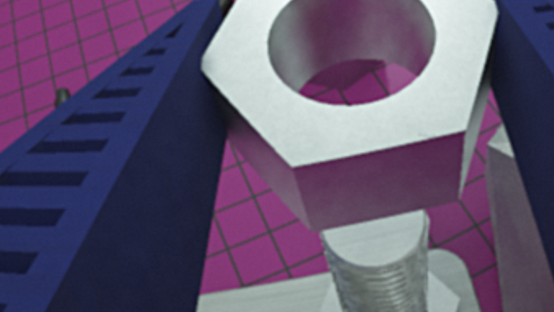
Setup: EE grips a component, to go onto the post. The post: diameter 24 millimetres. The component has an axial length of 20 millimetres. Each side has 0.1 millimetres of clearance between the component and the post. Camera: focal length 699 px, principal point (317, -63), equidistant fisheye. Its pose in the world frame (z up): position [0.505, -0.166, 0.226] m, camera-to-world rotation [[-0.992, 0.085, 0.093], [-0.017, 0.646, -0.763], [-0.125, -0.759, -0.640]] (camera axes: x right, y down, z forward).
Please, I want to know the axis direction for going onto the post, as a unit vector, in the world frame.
[0.00, 0.00, -1.00]
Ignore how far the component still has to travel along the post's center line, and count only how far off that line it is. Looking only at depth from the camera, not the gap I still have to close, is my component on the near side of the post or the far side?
It's on the near side.
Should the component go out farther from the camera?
Yes
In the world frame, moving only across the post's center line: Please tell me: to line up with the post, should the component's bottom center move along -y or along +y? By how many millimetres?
-y, 1.9 mm
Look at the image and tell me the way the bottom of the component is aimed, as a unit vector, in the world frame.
[0.01, -0.02, -1.00]
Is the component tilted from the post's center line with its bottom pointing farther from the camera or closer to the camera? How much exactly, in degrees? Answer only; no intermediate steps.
farther, 1°
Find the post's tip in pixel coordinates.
(372, 220)
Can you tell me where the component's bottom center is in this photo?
(361, 116)
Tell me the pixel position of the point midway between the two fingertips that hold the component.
(353, 30)
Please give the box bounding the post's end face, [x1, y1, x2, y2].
[322, 177, 423, 265]
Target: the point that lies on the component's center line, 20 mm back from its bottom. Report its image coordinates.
(351, 37)
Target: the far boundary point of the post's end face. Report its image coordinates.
(367, 177)
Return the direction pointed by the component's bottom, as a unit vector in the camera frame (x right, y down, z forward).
[0.12, 0.75, 0.65]
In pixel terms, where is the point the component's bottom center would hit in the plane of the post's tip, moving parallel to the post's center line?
(376, 228)
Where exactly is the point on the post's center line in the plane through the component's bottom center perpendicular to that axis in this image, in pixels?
(356, 107)
